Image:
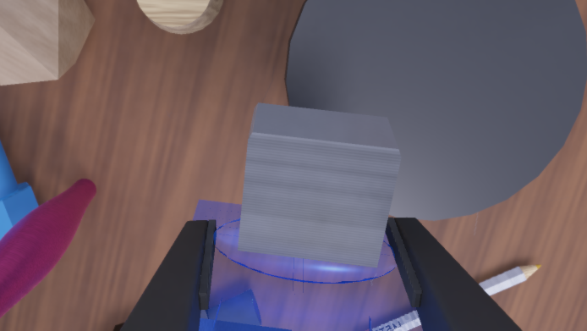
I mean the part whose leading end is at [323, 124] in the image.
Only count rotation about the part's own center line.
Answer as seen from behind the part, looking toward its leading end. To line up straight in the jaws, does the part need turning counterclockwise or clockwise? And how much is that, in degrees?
clockwise, 4°
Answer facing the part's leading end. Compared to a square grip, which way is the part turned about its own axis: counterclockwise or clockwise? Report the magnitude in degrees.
clockwise, 4°
